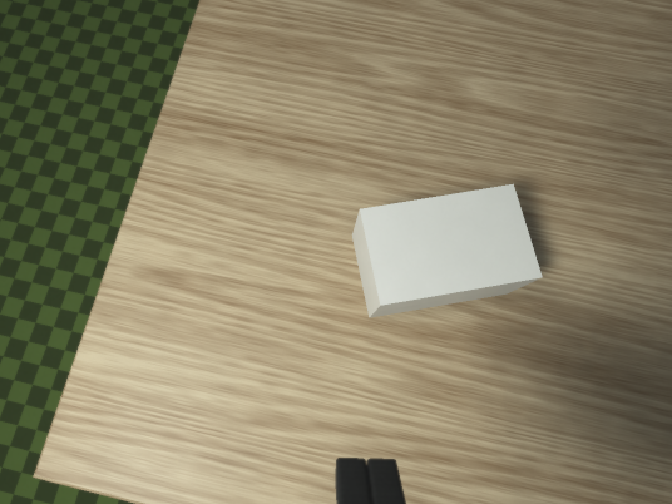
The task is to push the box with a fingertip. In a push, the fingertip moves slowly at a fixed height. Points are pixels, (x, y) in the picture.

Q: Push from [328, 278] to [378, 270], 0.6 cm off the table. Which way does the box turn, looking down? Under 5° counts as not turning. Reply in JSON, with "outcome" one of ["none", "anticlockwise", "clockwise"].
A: {"outcome": "none"}
